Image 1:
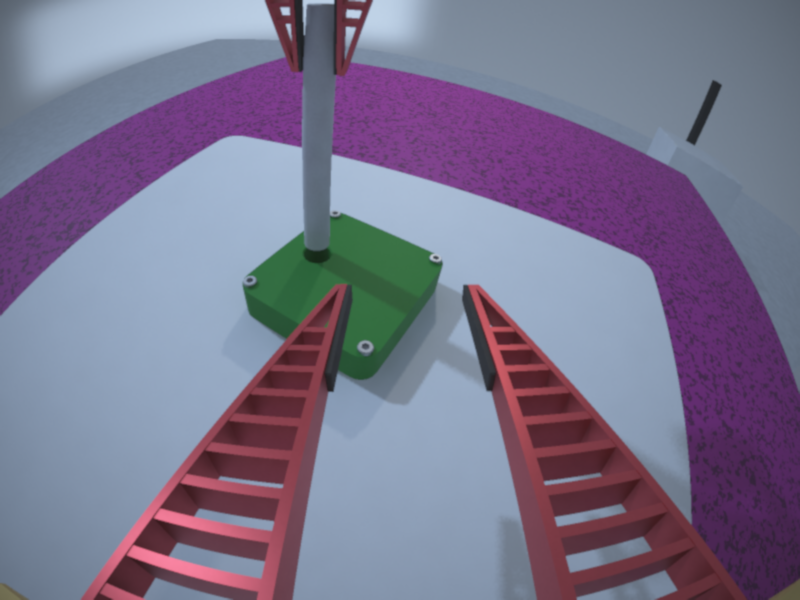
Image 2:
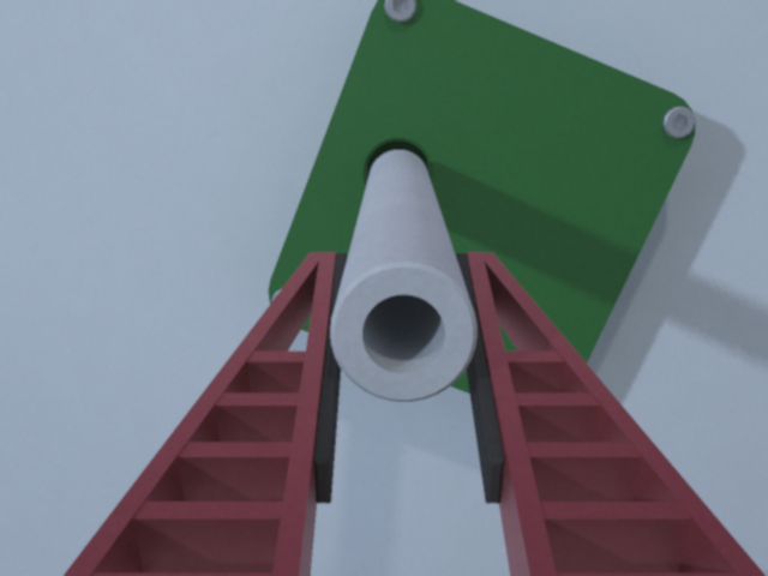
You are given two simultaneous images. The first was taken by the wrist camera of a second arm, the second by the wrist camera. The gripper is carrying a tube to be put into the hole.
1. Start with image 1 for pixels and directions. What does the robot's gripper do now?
It's lined up and straight, so guide it straight in.
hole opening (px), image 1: (317, 253)
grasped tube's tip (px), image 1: (317, 242)
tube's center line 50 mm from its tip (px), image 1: (317, 154)
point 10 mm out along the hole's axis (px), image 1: (317, 238)
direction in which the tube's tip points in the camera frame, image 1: [-0.13, 0.68, 0.72]
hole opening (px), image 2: (398, 173)
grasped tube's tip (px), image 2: (398, 179)
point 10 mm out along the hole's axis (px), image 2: (399, 178)
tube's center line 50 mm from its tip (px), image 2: (399, 216)
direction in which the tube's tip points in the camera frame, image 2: [0.01, -0.24, 0.97]
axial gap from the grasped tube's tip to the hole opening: 8 mm
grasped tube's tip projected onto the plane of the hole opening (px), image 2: (398, 175)
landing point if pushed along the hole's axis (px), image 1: (317, 253)
